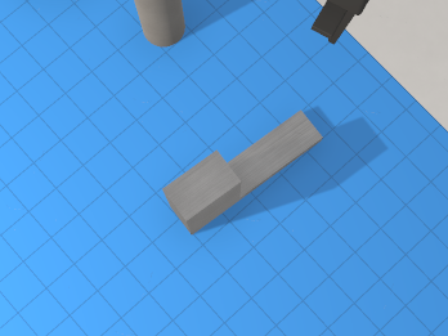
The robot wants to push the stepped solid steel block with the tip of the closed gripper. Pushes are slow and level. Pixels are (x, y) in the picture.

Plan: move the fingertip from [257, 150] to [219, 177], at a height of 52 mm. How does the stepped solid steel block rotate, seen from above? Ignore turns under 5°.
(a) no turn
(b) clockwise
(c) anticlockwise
a
